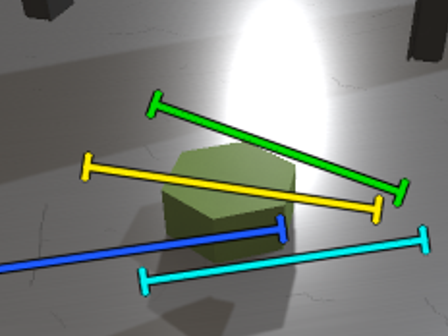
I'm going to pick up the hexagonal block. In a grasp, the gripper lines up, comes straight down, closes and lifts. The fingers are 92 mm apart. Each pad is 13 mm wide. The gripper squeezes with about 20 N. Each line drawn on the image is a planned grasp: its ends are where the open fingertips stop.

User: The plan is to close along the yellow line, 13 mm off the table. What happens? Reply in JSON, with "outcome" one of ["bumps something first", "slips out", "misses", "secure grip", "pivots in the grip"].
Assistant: {"outcome": "secure grip"}
